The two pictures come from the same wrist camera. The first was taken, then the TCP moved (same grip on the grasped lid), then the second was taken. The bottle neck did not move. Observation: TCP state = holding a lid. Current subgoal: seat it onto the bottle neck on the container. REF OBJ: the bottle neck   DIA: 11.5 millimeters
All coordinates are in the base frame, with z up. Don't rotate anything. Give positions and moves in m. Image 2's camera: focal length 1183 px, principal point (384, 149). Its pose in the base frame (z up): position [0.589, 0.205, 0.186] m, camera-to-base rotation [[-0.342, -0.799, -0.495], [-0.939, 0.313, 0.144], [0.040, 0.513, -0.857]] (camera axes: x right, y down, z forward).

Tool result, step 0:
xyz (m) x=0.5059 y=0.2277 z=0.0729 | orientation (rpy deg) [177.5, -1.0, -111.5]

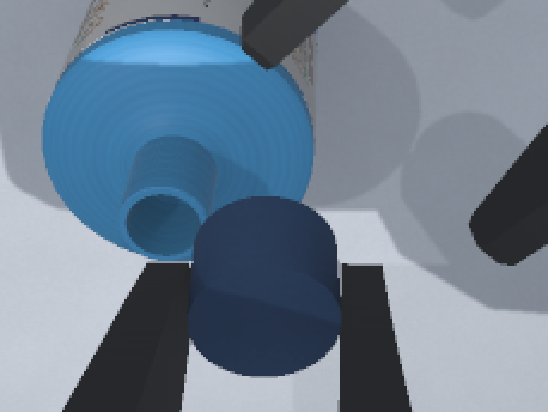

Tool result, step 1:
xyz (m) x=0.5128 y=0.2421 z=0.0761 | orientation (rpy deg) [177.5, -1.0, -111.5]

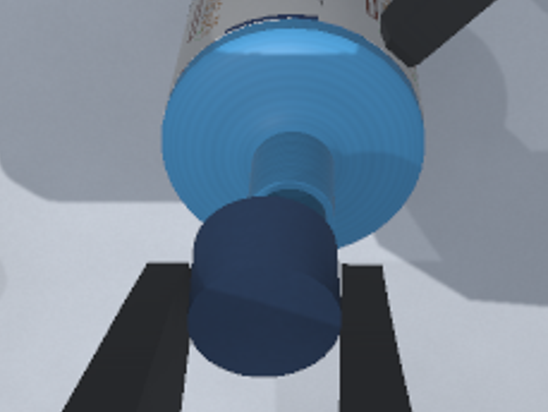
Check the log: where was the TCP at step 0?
x=0.5059 y=0.2277 z=0.0729

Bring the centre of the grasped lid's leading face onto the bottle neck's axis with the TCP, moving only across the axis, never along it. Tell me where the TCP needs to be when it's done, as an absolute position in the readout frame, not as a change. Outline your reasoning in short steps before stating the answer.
Now at x=0.5128 y=0.2421 z=0.0761
Move by x=-0.0047 y=-0.0009 z=0.0000
x: 0.5128 - 0.0047 = 0.5081
y: 0.2421 - 0.0009 = 0.2412
z: 0.0761 + 0.0000 = 0.0761
Answer: x=0.5081 y=0.2412 z=0.0761
